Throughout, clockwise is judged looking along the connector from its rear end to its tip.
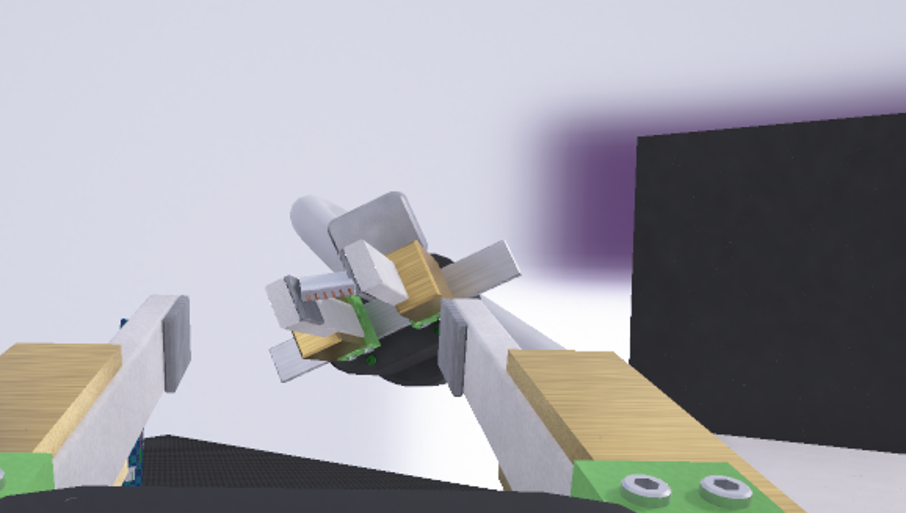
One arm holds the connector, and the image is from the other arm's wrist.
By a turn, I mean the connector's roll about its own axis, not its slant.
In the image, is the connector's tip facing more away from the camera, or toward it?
Toward
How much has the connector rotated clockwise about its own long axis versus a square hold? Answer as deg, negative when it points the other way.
-20
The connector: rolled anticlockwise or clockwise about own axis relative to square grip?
Anticlockwise
